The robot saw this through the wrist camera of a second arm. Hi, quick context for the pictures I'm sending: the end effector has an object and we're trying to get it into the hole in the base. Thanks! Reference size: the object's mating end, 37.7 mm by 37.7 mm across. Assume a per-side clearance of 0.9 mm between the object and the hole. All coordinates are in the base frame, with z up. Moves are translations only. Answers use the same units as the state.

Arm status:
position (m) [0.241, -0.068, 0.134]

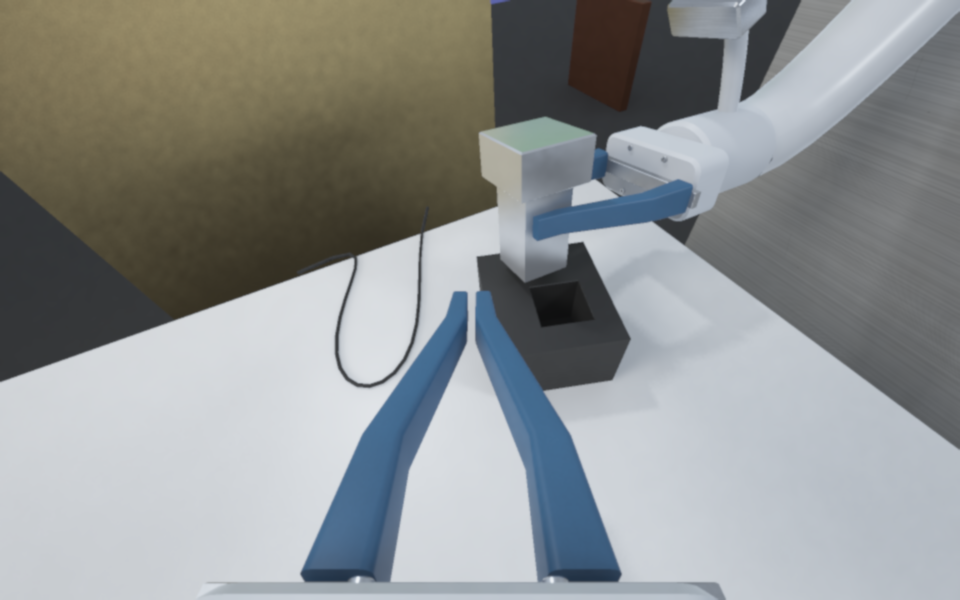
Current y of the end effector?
-0.068 m

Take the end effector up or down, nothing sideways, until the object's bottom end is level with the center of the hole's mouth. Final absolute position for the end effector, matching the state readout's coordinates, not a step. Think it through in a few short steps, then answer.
Now at [0.241, -0.068, 0.134]
Move by [0.000, 0.000, -0.009]
x: 0.241 + 0.000 = 0.241
y: -0.068 + 0.000 = -0.068
z: 0.134 - 0.009 = 0.125
So: [0.241, -0.068, 0.125]
